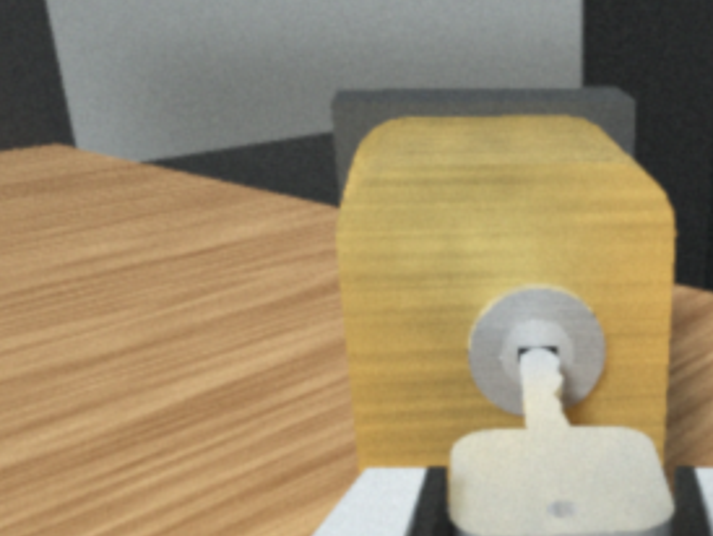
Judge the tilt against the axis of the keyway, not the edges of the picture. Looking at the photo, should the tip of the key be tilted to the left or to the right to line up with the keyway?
To the left.
